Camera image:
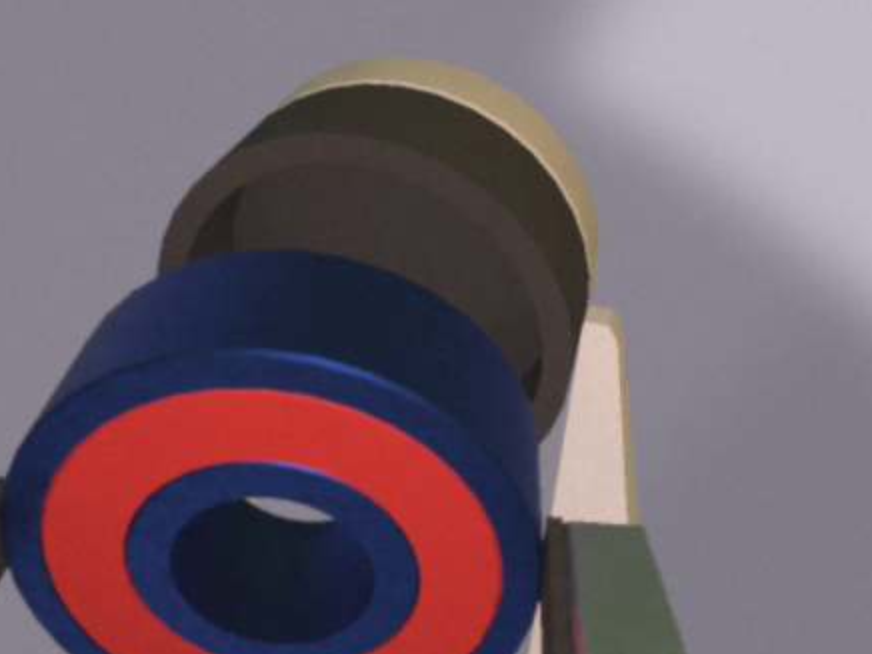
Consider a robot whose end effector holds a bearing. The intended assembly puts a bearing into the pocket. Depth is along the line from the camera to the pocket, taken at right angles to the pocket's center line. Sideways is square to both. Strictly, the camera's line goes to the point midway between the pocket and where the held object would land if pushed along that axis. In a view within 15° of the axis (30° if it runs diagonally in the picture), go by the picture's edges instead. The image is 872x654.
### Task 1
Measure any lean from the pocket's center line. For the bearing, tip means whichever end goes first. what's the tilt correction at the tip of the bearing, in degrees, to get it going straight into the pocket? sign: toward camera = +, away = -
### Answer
+5°

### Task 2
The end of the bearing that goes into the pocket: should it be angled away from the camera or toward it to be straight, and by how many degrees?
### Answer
Toward the camera, 5°

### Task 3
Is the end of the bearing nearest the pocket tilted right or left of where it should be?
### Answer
left

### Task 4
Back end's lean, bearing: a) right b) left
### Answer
a

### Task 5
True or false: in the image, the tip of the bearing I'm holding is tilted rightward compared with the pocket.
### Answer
False

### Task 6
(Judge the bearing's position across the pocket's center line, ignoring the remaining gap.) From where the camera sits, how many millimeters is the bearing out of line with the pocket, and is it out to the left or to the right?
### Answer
1.0 mm, to the right

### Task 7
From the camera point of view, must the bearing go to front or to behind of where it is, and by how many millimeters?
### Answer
To behind, 5.9 mm
